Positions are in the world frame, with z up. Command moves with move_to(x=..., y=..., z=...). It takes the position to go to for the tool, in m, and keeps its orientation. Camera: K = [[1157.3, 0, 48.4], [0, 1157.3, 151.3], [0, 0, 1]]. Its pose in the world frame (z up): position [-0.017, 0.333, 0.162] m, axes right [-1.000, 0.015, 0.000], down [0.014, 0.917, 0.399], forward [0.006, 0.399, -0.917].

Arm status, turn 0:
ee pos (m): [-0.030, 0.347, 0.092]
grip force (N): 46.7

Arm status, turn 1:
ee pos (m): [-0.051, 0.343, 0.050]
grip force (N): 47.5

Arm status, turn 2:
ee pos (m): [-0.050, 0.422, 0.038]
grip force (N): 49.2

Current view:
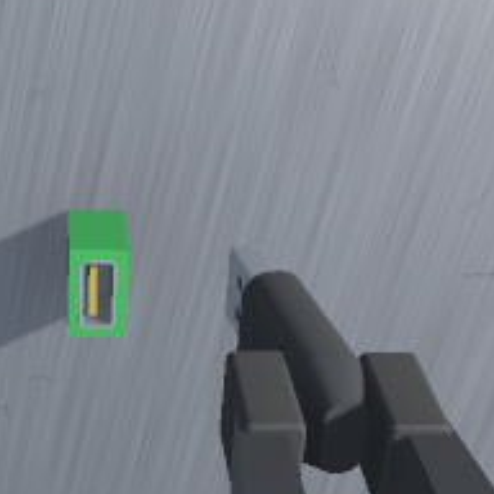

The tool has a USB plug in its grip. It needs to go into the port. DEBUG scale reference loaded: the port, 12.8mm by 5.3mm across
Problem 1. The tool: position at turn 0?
[-0.030, 0.347, 0.092]
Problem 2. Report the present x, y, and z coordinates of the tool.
[-0.050, 0.422, 0.038]
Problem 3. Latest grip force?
49.2 N
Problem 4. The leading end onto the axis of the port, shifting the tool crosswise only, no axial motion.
move_to(x=-0.029, y=0.440, z=0.038)
